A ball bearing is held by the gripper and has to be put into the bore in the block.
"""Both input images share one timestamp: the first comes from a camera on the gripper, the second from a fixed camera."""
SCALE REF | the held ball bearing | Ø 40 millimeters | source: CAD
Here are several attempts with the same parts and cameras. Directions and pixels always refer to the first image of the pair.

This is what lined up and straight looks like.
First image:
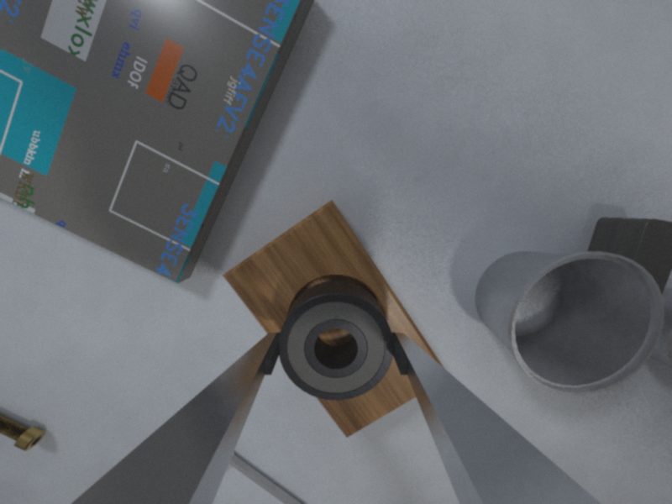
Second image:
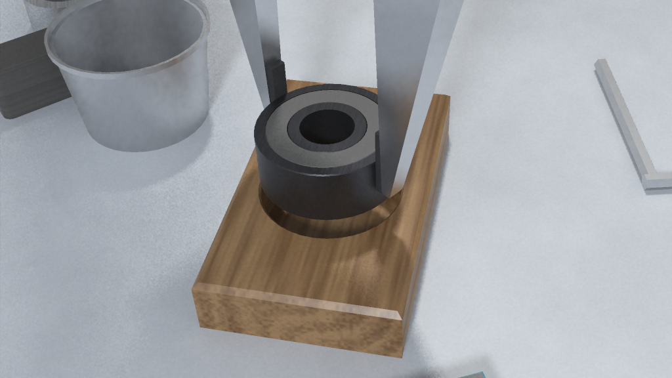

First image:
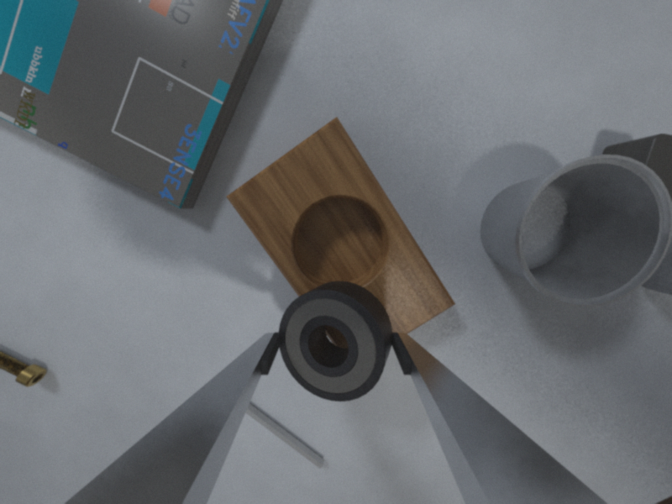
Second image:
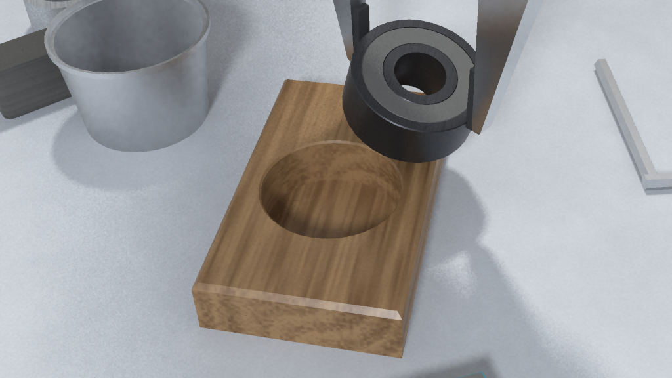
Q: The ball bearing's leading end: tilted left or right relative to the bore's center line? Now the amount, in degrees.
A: 20° right

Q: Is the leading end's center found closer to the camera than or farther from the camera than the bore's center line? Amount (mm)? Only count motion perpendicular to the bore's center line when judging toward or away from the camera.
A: 32.8 mm farther
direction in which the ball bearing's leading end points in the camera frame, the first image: [0.34, -0.09, 0.93]
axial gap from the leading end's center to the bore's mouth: 10.6 mm

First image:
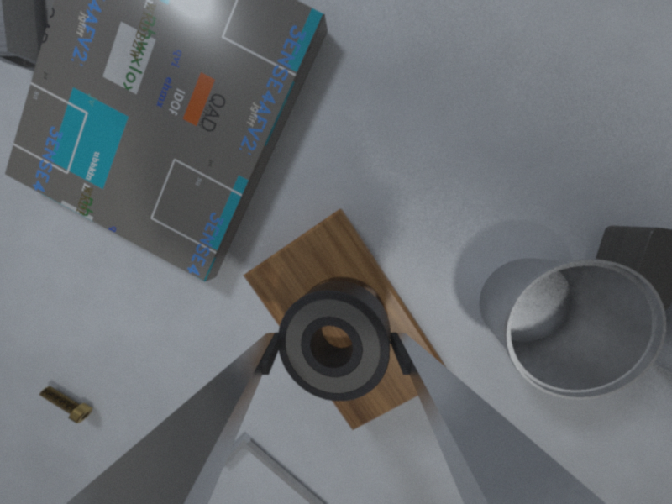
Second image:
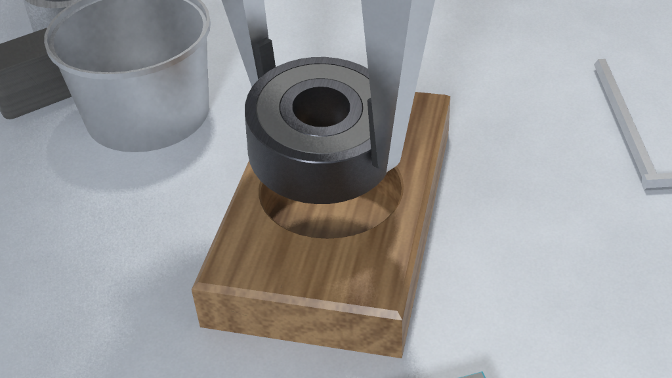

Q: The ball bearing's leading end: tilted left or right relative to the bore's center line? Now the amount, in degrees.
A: 7° right

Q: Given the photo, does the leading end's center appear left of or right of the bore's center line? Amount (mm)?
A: 0.5 mm left

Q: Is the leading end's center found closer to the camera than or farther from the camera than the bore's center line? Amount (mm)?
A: 2.8 mm closer
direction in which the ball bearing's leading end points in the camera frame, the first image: [0.21, -0.10, 0.97]
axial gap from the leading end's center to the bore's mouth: 16.1 mm

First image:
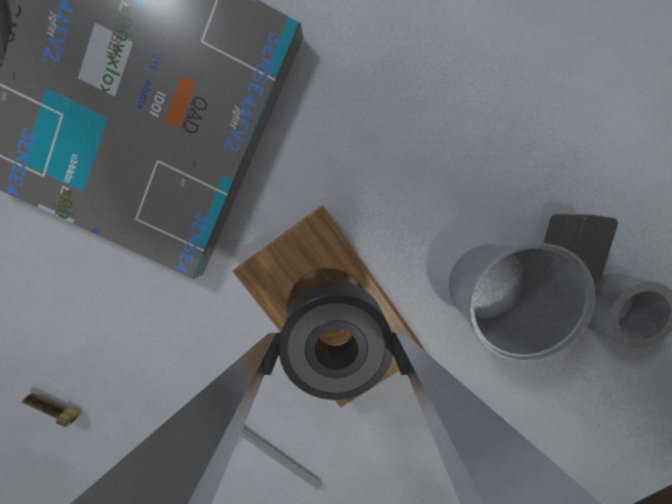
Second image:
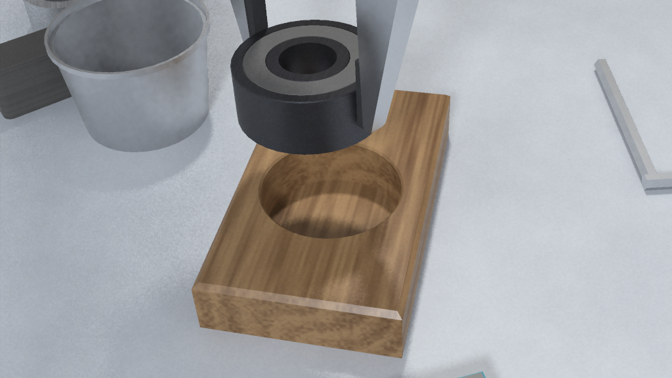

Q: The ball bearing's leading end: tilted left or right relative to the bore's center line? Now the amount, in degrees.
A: 2° left

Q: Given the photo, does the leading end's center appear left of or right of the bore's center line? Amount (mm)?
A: 3.5 mm right

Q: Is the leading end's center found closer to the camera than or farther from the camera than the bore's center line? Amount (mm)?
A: 2.2 mm closer
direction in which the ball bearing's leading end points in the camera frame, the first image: [-0.03, -0.19, 0.98]
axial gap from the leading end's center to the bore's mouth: 27.3 mm
